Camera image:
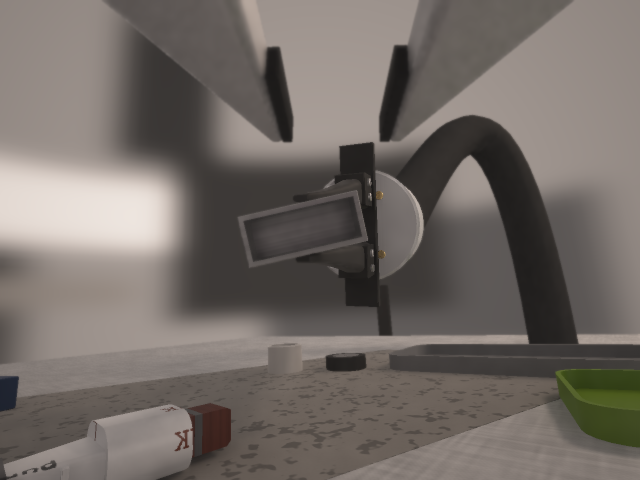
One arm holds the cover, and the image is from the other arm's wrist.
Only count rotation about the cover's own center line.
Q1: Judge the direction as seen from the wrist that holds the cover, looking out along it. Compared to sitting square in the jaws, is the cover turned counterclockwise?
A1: No
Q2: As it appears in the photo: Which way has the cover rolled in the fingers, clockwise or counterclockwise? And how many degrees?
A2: Counterclockwise, 10°
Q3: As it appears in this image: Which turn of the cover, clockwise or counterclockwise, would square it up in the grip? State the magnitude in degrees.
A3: Clockwise, 10°
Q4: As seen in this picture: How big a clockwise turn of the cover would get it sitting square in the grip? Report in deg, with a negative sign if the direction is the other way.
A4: 10
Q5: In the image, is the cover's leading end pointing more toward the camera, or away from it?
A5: Toward
